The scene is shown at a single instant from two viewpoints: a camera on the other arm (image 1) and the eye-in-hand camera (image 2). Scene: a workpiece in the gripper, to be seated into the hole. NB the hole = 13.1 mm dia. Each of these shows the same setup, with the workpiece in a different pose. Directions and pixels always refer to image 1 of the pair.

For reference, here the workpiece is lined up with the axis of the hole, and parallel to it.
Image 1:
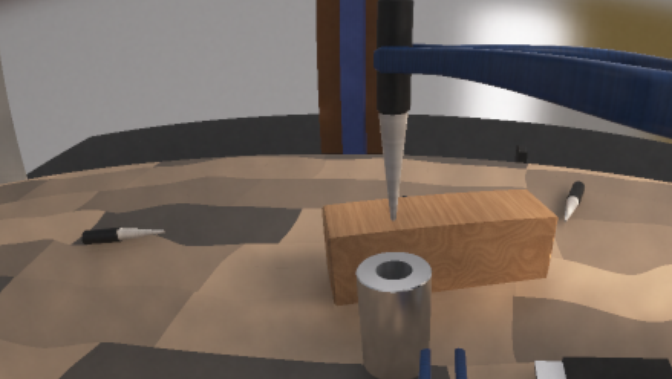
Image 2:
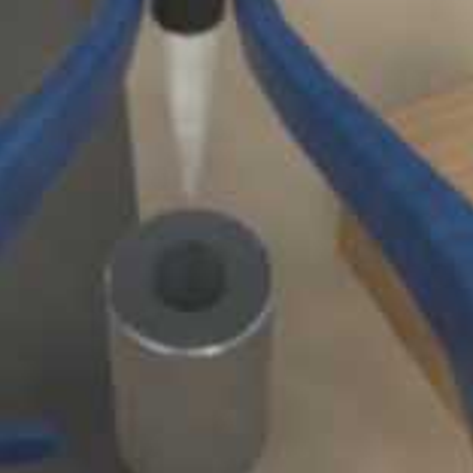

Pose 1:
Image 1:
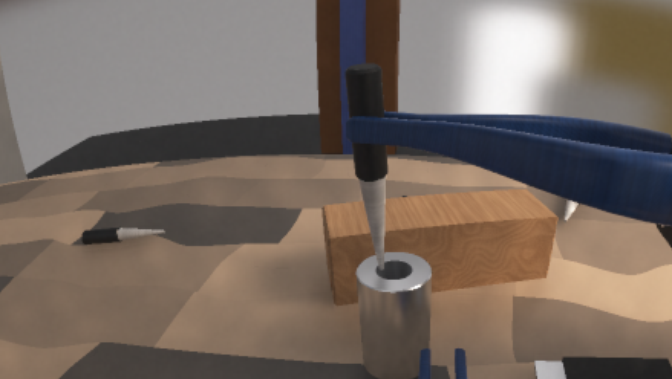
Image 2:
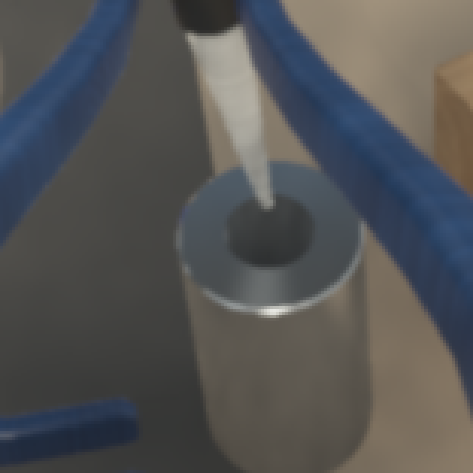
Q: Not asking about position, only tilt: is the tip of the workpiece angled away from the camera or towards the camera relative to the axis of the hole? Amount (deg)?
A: away, 6°
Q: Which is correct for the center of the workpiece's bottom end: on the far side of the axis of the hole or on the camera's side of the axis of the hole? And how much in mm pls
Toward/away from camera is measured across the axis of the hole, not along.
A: far side, 1.0 mm

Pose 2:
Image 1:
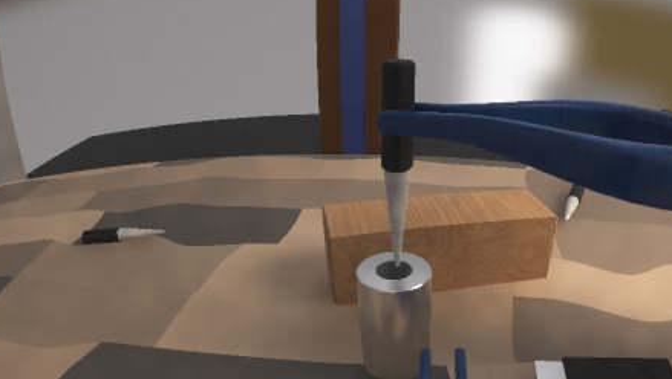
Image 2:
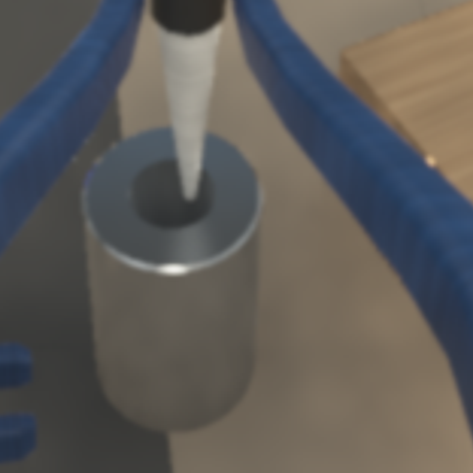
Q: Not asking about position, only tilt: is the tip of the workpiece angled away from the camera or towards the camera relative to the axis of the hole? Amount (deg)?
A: 0°
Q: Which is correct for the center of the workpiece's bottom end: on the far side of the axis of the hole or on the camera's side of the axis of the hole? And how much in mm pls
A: far side, 2.4 mm

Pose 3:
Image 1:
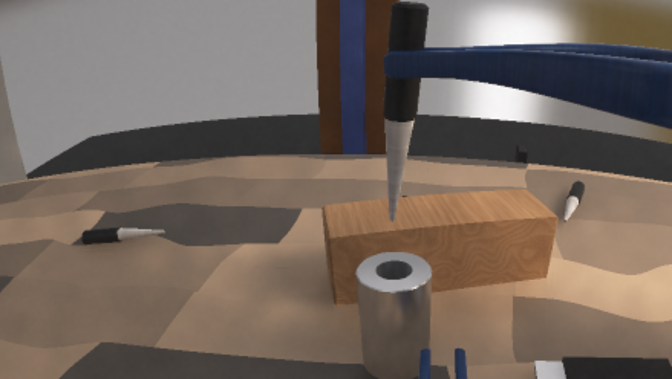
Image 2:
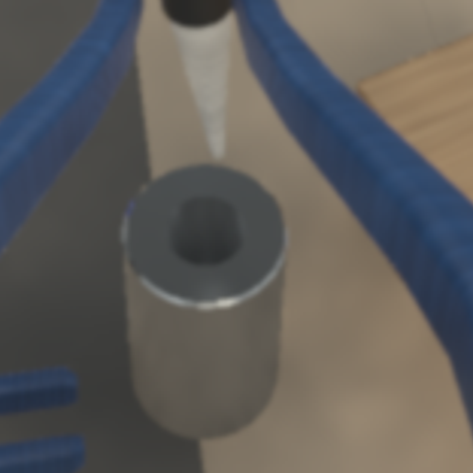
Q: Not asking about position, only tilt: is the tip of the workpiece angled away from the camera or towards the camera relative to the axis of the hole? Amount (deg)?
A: away, 6°
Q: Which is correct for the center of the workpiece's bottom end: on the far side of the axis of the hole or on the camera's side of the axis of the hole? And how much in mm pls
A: far side, 2.1 mm
